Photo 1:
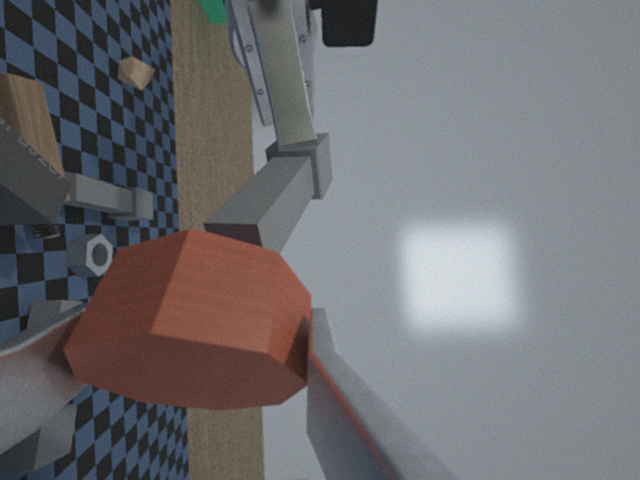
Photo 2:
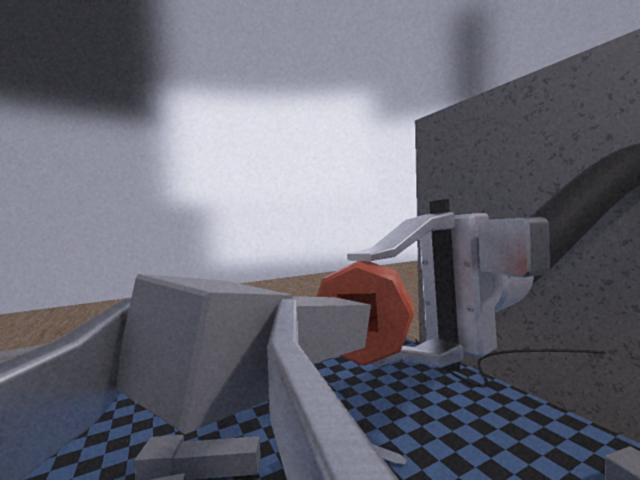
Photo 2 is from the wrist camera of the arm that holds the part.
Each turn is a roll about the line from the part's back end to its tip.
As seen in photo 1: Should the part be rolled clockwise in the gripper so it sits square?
Yes
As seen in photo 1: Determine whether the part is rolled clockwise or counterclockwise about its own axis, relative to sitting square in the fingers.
Counterclockwise
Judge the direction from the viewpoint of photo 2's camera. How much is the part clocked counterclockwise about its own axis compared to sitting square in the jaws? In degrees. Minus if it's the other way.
-10
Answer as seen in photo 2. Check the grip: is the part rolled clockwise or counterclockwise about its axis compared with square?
Clockwise
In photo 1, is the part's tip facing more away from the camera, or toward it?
Toward
